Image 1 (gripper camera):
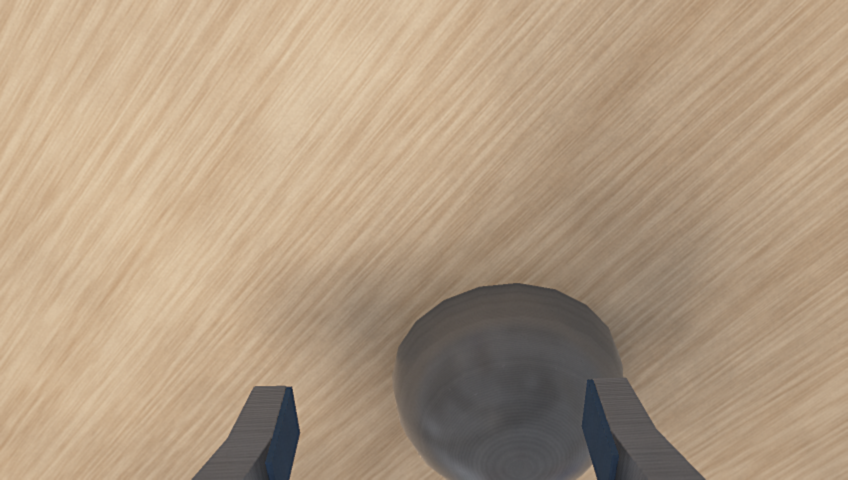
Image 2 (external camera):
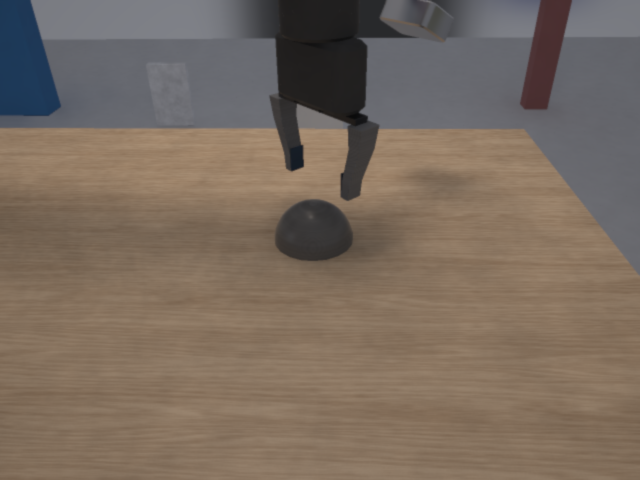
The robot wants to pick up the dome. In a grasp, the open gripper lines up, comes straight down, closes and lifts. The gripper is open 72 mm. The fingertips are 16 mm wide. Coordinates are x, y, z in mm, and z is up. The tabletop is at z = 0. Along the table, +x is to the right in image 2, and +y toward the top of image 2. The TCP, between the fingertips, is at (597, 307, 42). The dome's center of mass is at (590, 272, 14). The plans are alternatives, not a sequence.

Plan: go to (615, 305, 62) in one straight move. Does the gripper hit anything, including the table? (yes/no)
no

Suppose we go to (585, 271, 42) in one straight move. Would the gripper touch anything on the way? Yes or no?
No
